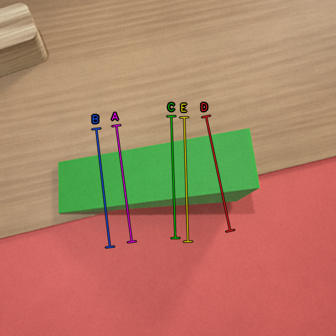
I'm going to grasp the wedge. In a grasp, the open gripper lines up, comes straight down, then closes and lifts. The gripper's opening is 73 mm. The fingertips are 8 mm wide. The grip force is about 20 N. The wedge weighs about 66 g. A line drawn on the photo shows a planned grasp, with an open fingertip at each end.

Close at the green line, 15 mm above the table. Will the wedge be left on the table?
No.
